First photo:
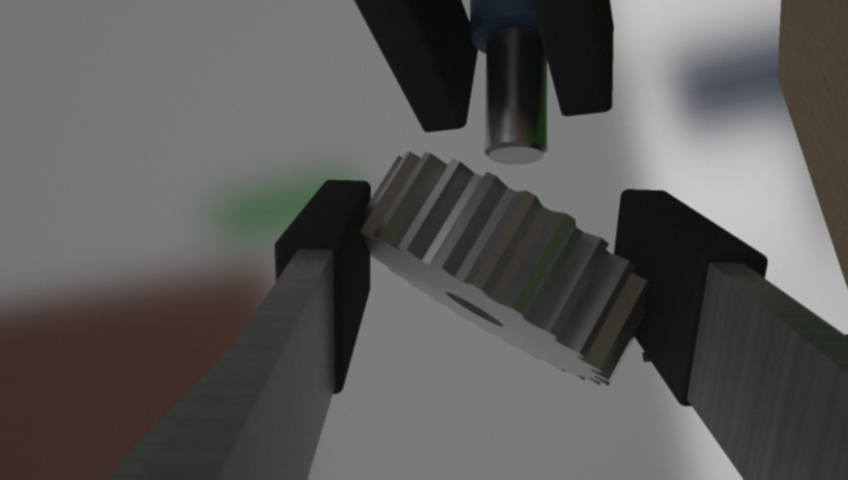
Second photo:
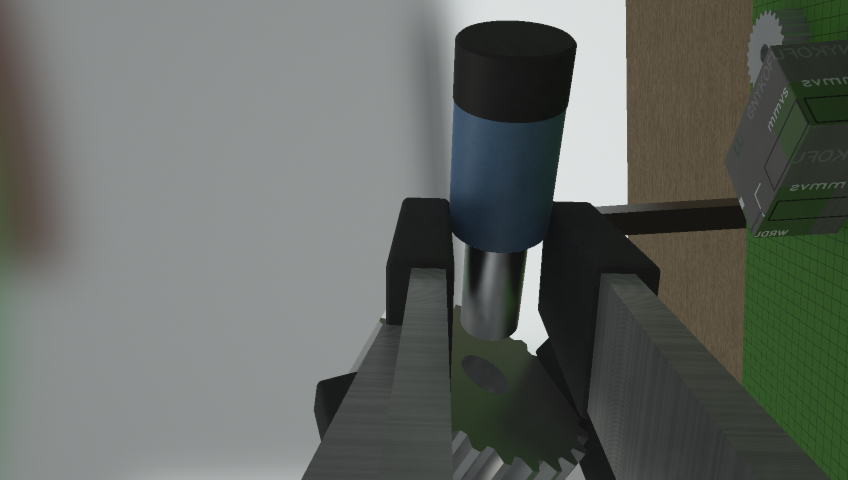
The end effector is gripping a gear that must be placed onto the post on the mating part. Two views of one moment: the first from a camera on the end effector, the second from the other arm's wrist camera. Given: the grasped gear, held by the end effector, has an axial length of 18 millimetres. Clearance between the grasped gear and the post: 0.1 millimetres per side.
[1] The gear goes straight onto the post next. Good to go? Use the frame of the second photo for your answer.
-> Not yet. Tilt the gear's tail end 25° right and 14° away from the camera, pivoting on its leading end. Then push it straight on.
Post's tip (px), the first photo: (516, 156)
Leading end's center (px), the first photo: (517, 234)
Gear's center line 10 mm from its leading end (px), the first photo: (493, 277)
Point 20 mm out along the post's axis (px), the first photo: (515, 251)
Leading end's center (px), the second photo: (485, 374)
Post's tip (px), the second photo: (488, 323)
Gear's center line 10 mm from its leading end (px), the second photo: (465, 403)
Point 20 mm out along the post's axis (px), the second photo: (483, 384)
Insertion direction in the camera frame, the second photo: [0.01, -0.82, -0.57]
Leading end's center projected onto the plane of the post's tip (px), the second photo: (490, 322)
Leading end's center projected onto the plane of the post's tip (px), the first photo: (517, 156)

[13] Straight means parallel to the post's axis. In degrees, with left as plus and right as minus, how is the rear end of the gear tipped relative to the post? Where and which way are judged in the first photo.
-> +29°

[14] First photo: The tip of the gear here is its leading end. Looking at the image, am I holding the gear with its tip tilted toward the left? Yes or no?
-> No

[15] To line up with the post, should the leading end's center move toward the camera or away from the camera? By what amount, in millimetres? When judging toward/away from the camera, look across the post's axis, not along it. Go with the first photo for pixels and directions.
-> 0.2 mm toward
